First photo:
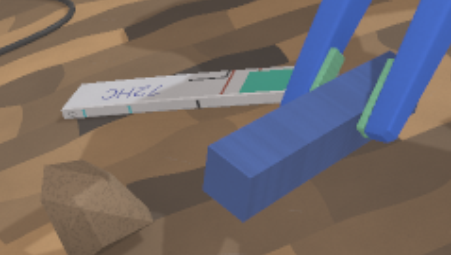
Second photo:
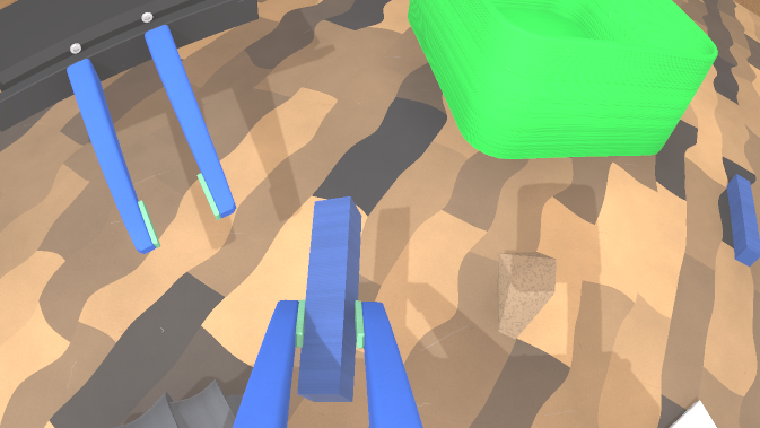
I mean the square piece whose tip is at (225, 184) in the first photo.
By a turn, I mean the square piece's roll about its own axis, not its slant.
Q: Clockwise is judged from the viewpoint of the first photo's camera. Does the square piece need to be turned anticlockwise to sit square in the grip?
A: yes
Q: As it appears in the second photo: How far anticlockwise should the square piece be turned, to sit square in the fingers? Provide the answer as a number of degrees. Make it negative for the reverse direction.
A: -20
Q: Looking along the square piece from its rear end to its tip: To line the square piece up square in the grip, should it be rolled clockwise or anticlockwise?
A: clockwise
